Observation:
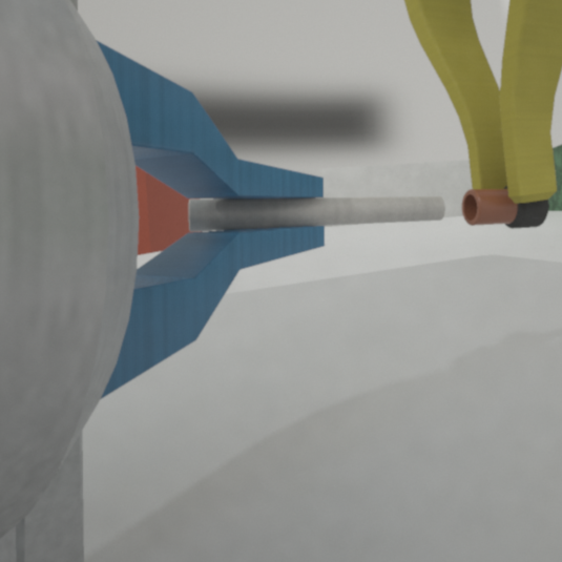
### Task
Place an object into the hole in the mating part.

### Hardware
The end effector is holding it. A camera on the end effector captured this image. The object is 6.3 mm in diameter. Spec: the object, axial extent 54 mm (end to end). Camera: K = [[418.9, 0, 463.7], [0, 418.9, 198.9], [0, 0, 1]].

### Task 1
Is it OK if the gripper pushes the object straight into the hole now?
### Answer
Yes. It's lined up and straight, so guide it straight in.
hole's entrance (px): [470, 207]
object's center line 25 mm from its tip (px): [341, 211]
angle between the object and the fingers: 37°
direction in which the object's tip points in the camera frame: [0.86, -0.01, 0.51]
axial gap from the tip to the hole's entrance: 9.3 mm
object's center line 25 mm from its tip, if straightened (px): [341, 211]
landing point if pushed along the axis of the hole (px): [470, 207]
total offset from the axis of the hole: 0.0 mm
